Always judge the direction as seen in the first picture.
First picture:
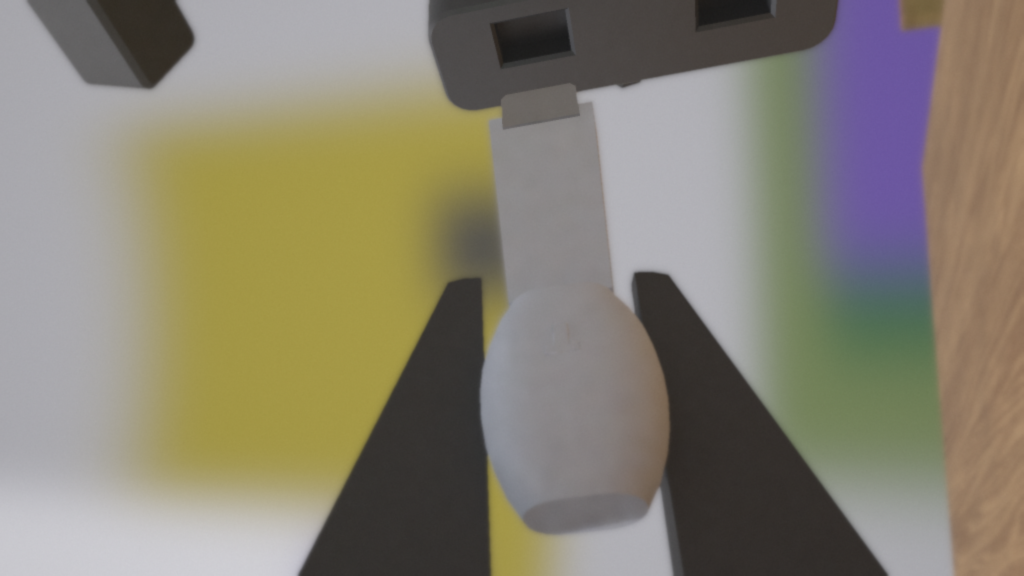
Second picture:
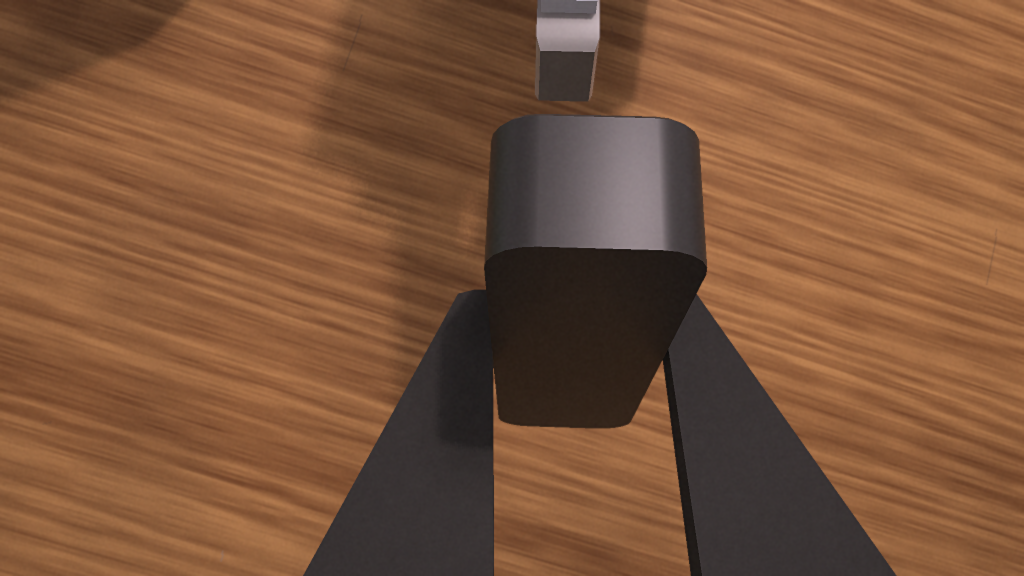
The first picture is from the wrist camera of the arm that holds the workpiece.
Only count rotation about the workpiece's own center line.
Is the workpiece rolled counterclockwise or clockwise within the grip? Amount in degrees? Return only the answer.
11 degrees counterclockwise
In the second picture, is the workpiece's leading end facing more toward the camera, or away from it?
Toward
